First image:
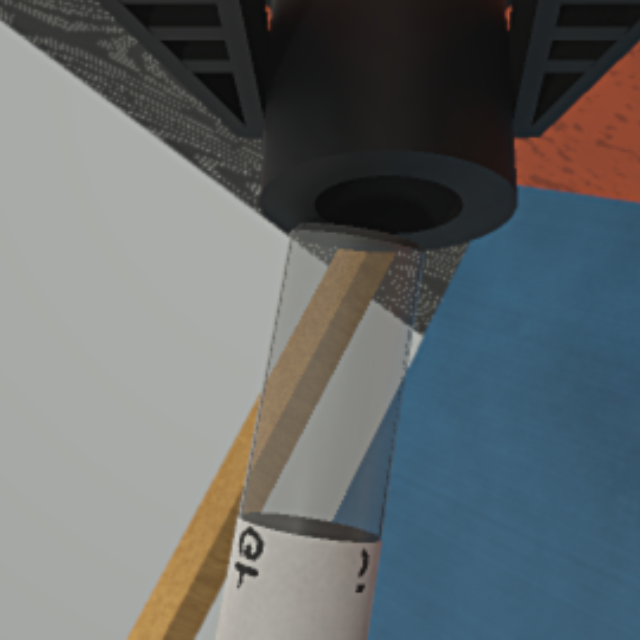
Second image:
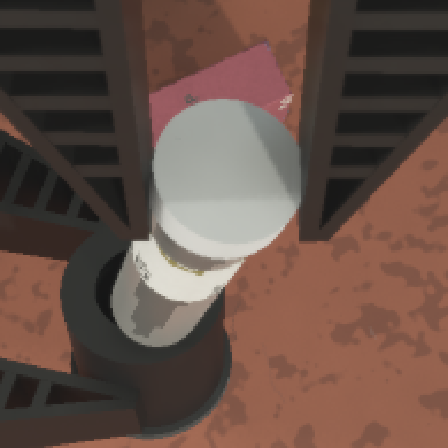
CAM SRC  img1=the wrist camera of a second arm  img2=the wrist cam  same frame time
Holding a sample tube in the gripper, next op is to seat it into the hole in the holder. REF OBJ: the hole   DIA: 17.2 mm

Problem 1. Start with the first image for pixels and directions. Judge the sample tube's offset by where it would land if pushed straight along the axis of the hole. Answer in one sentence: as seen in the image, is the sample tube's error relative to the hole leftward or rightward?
Its error is leftward.
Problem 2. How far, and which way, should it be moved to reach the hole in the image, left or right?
3.5 mm right
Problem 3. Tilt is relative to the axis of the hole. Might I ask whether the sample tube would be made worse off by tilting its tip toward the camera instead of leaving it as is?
Yes
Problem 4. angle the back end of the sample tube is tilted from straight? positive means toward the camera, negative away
-14°
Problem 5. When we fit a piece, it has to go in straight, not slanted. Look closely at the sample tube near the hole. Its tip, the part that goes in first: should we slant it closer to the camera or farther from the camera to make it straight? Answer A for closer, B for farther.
B
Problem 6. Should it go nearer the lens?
Yes
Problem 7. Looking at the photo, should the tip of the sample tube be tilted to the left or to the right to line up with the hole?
To the left.
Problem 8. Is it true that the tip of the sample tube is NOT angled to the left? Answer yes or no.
yes
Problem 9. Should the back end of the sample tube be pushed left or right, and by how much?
Right, 9°
